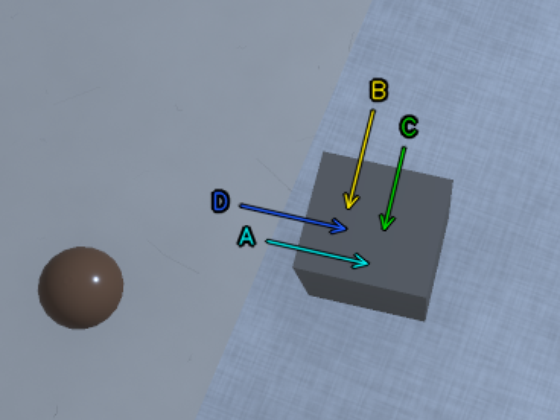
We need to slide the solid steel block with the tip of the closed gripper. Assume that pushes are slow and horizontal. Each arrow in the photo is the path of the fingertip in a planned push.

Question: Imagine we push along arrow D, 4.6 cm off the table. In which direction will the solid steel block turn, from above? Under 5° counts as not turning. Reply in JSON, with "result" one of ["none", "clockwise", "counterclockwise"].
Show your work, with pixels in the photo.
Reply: The push goes from (241, 205) to (344, 228).
In the photo, it goes mostly right.
The center of mass is at (376, 241). Projected to the push's height, it's at (375, 236).
The push's line passes through the center of mass.
Pushing right, through the center of mass, slides it with almost no turn.
Answer: {"result": "none"}
